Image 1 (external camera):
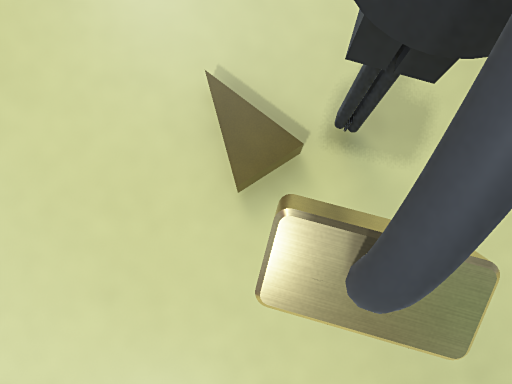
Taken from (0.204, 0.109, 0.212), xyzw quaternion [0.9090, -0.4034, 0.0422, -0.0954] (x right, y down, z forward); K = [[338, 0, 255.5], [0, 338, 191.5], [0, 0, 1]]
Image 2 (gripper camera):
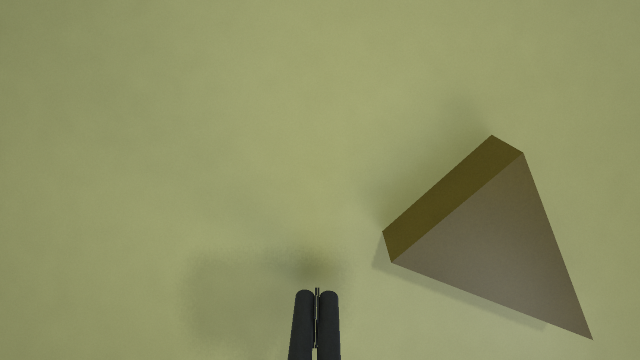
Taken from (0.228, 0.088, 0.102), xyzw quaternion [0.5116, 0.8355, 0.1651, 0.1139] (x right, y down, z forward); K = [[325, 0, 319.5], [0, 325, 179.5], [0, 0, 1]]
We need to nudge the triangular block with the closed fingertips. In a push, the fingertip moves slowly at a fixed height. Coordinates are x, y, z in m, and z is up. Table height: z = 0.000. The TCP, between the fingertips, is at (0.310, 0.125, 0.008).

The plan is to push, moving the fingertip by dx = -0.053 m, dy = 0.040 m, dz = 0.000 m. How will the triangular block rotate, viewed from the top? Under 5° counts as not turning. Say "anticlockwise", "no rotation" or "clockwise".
clockwise
